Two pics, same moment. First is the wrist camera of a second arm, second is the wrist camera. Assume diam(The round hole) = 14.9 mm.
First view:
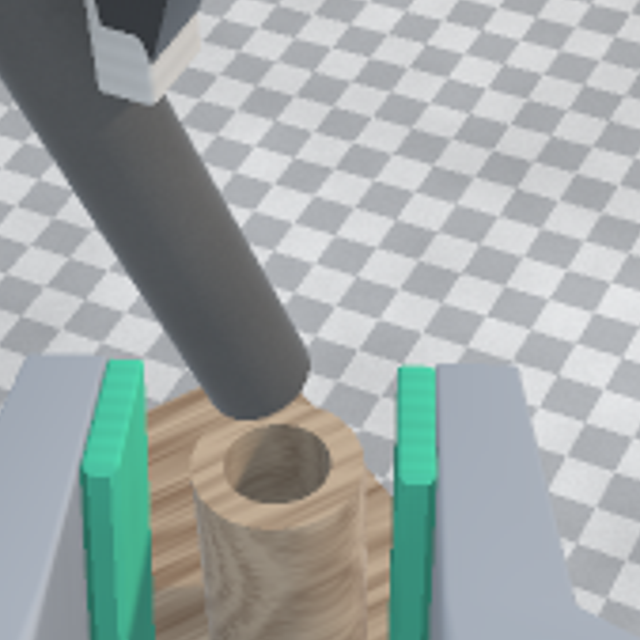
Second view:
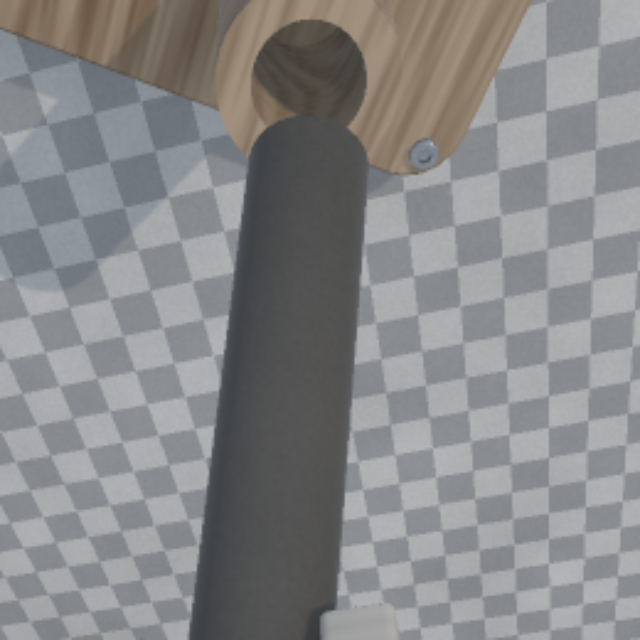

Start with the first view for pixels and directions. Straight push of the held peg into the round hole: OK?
No. Tilt the held peg's back end 16 deg right and 10 deg to the far side, pivoting on its leading end. Move the held peg 1.7 mm right and 1.0 mm to the far side. Then guide it straight in.
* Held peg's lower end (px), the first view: [257, 373]
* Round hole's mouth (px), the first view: [277, 463]
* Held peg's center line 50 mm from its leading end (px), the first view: [112, 132]
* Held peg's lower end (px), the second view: [308, 167]
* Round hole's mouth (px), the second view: [308, 84]
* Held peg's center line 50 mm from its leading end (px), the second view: [271, 537]
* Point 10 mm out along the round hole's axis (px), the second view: [311, 118]
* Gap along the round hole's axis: 18.7 mm
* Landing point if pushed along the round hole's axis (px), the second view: [303, 100]
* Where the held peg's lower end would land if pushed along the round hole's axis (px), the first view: [265, 469]
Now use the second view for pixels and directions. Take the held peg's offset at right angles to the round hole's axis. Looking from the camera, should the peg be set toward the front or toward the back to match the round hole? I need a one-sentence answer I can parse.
It should be set toward the front.
